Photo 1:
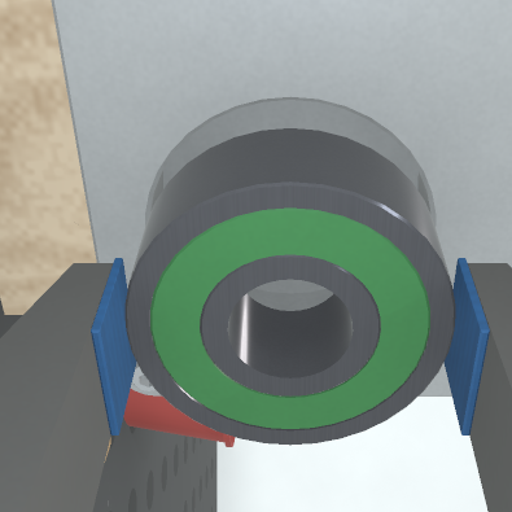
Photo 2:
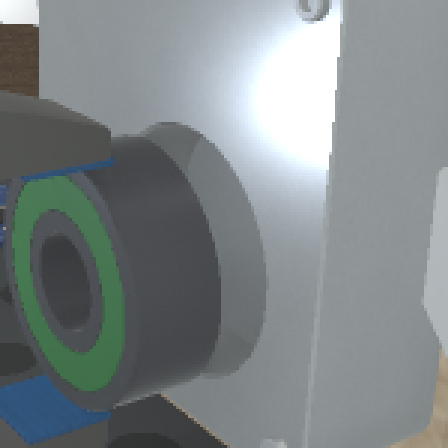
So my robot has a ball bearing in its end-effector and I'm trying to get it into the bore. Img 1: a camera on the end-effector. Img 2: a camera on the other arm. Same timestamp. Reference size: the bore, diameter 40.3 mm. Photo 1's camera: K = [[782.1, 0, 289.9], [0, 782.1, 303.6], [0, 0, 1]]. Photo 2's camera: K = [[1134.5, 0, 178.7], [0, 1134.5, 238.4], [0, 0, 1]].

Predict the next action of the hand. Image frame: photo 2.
It's lined up and straight, so guide it straight in.
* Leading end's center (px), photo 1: (290, 266)
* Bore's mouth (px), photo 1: (290, 236)
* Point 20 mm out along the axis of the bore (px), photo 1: (290, 321)
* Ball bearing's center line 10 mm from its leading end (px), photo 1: (290, 310)
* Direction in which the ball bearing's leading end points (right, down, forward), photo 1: [0.00, -0.59, 0.81]
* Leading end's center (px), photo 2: (144, 262)
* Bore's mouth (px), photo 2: (183, 252)
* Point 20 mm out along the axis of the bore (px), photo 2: (74, 279)
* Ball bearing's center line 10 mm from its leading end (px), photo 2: (88, 276)
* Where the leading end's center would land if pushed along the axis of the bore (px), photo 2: (184, 252)
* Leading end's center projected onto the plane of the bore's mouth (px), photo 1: (290, 237)
